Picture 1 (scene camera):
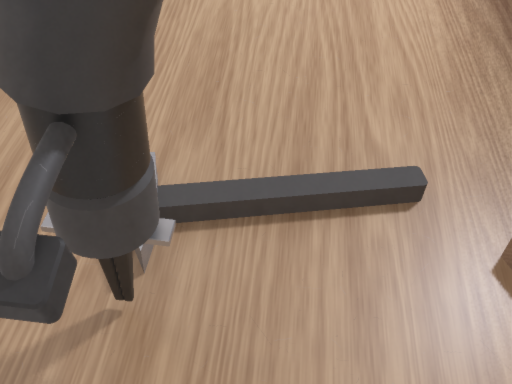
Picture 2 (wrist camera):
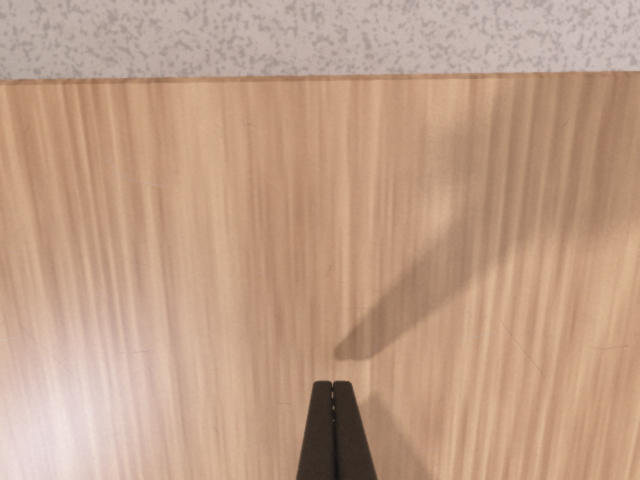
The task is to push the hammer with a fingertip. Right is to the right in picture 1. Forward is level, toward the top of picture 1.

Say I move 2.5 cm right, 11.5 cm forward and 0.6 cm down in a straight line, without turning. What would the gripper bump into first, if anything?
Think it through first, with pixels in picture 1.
Path of the gripper's tip: (124, 298) to (172, 197)
Height above the table: 0.9 cm to 0.3 cm
After 2.7 cm, a finger hits the hammer at (140, 250).
Answer: The hammer
